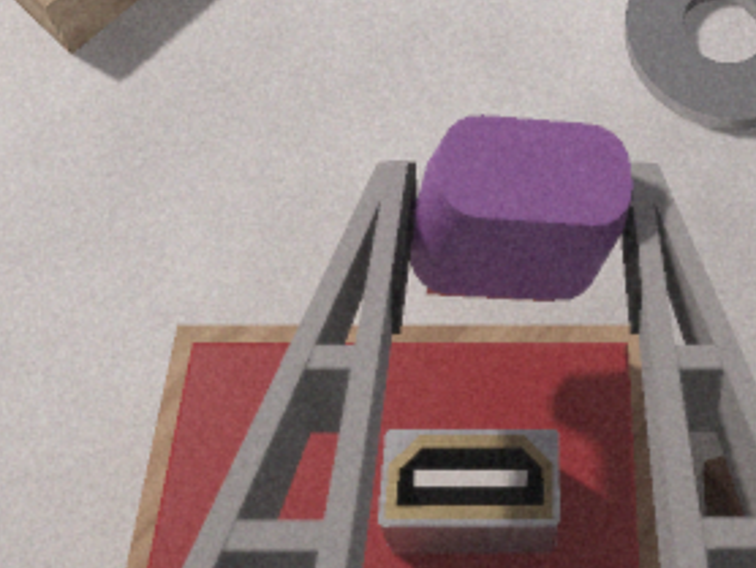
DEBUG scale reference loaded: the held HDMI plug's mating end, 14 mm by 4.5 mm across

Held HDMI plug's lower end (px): (490, 277)
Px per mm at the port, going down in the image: 11.9
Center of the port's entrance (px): (470, 476)
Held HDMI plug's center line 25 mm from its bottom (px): (531, 181)
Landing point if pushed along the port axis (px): (490, 285)

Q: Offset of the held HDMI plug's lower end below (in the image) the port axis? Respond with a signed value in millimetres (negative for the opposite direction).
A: -18

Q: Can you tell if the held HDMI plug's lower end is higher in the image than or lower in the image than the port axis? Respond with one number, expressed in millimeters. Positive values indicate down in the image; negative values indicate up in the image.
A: -18

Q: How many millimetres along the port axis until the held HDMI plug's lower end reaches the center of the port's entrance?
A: Hard to tell when looking along the axis: about 0 to 13 mm. A look from the side would help.
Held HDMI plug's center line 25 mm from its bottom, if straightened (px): (487, 182)

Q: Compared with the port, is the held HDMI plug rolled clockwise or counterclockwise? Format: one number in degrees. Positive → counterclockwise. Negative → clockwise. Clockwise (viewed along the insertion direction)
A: 0

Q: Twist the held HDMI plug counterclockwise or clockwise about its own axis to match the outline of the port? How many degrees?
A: 0°
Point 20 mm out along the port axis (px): (465, 423)

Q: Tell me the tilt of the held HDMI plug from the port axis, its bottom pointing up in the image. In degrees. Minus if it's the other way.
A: -1

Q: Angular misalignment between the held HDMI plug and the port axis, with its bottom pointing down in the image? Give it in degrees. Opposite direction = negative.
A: 1
